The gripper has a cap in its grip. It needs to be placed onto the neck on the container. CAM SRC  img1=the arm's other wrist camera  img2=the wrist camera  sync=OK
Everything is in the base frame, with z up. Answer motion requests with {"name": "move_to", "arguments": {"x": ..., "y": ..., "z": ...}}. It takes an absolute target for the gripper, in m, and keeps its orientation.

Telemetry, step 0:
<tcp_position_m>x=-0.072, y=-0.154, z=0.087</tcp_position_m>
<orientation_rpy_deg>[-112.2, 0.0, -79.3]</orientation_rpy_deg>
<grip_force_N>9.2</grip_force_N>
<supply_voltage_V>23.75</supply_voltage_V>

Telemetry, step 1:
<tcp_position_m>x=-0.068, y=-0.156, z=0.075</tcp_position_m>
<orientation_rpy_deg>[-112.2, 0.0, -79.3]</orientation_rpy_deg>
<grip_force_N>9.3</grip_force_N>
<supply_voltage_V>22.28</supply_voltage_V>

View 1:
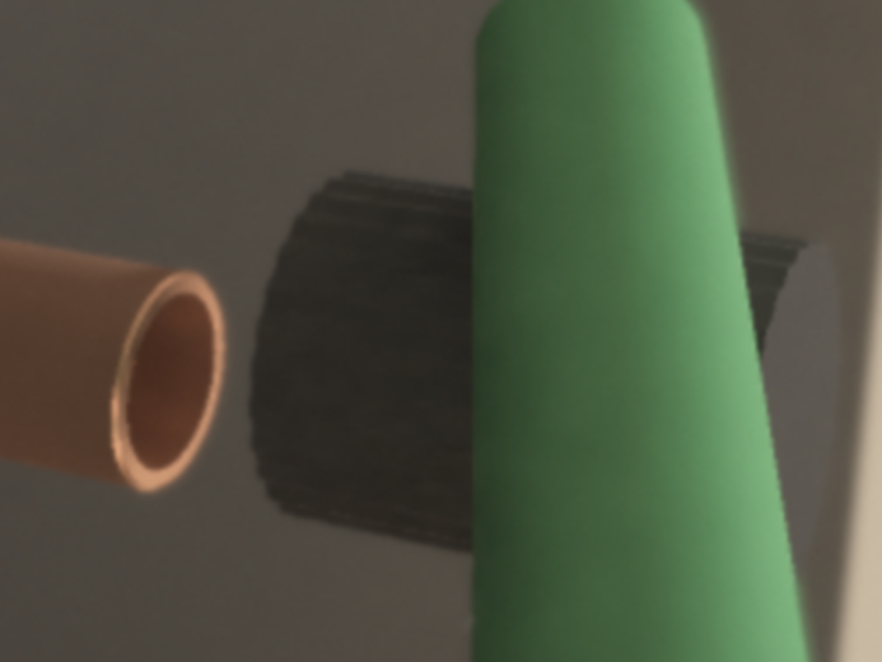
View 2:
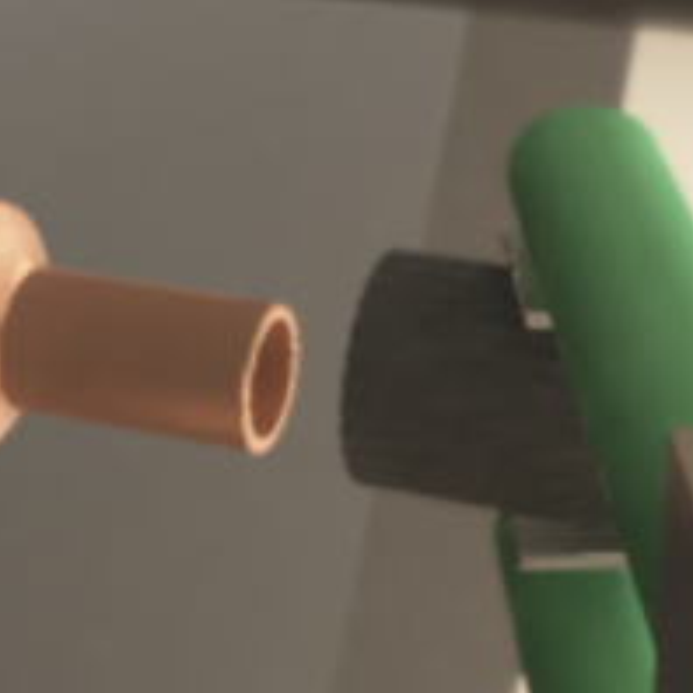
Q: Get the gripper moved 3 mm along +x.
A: {"name": "move_to", "arguments": {"x": -0.065, "y": -0.156, "z": 0.075}}
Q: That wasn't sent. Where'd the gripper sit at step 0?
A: x=-0.072, y=-0.154, z=0.087
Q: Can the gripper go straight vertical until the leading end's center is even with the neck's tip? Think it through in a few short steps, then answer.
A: Now at x=-0.068, y=-0.156, z=0.075
Move by x=0.000, y=0.000, z=-0.006
x: -0.068 + 0.000 = -0.068
y: -0.156 + 0.000 = -0.156
z: 0.075 - 0.006 = 0.069
Answer: {"name": "move_to", "arguments": {"x": -0.068, "y": -0.156, "z": 0.069}}
